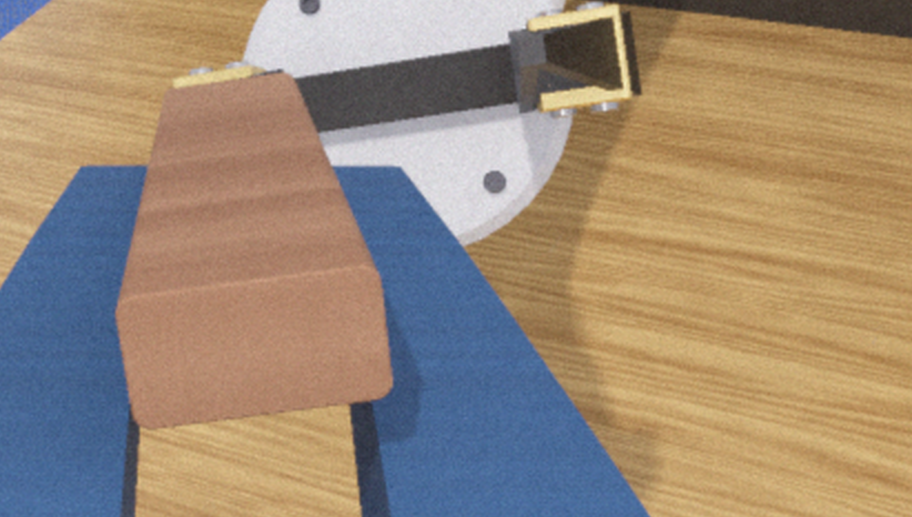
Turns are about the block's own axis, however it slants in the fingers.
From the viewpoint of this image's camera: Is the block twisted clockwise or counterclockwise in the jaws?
counterclockwise

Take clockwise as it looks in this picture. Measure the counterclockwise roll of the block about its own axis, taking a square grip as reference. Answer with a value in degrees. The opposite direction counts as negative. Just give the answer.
8

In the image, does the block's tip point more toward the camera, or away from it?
away
